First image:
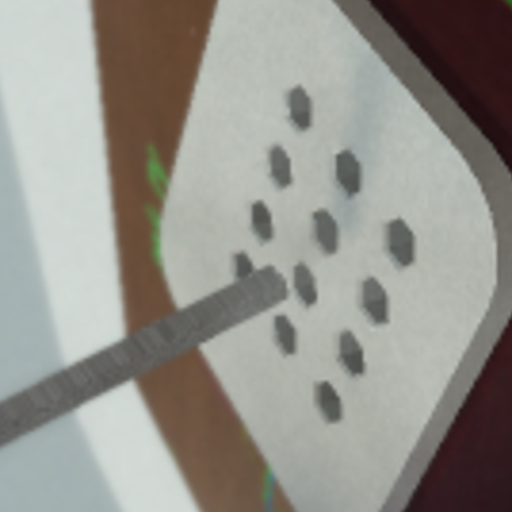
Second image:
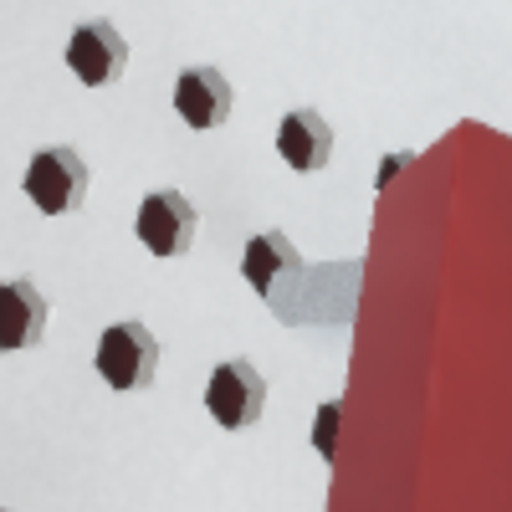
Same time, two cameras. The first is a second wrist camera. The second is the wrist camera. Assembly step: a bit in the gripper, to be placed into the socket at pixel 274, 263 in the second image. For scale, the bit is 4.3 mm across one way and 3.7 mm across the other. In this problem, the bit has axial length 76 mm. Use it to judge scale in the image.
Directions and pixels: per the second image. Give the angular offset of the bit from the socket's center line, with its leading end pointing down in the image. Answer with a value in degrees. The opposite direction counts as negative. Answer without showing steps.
-2.3
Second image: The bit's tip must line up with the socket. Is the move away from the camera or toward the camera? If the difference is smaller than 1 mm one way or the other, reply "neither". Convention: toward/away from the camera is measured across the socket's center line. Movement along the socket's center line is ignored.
Away
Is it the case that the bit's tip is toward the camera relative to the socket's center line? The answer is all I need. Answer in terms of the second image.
Yes
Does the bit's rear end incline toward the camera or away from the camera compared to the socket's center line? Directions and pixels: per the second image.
Toward
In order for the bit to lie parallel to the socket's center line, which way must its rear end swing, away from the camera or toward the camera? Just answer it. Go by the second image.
Away
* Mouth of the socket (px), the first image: (323,231)
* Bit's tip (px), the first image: (277,281)
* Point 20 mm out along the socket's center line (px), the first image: (145,275)
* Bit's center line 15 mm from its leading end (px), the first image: (149,347)
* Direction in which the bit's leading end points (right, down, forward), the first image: [0.88, -0.39, 0.27]
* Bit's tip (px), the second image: (292,295)
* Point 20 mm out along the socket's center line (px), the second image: (422,225)
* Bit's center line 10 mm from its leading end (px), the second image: (340,291)
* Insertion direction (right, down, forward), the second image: [-0.56, 0.30, 0.77]
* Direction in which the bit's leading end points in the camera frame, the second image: [-0.40, 0.24, 0.88]
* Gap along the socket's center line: 7 mm
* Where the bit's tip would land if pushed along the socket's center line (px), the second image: (244,306)
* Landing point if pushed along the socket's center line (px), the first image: (338,266)
